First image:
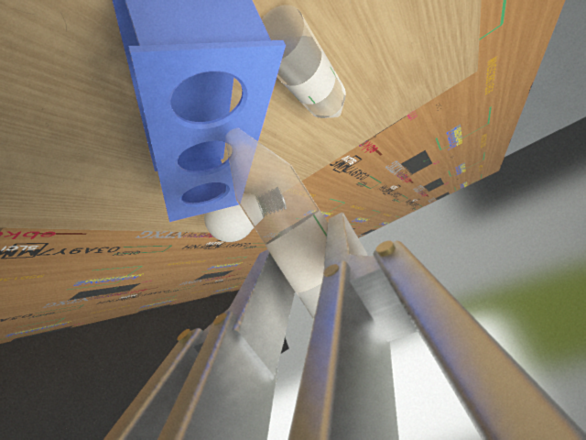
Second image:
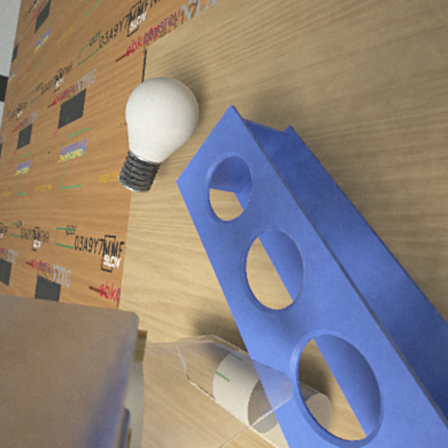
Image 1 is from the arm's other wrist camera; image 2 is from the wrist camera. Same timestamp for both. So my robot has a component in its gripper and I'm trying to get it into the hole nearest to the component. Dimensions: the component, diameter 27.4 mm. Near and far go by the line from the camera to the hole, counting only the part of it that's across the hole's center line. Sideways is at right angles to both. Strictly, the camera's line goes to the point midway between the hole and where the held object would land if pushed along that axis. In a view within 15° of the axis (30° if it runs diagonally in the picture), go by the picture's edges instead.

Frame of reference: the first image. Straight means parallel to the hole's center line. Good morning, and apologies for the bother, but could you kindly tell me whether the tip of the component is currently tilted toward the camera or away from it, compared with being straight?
Toward

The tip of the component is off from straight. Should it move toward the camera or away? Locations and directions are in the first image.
away

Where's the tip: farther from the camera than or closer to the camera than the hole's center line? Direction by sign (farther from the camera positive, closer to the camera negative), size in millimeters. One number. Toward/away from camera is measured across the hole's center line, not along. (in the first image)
+5.8

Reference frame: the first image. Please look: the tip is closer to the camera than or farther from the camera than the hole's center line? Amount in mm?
Farther, 5.8 mm
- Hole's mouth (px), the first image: (209, 103)
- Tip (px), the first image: (231, 132)
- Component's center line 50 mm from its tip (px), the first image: (296, 233)
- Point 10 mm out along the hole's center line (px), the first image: (216, 122)
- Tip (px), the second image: (286, 386)
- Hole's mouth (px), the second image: (331, 385)
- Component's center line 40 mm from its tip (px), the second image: (159, 396)
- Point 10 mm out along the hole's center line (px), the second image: (312, 391)
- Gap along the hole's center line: 12.7 mm
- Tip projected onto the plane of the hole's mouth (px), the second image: (312, 379)
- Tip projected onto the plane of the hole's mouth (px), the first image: (222, 108)

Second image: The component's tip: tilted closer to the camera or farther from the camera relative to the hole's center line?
Closer

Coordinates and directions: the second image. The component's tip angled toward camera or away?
toward
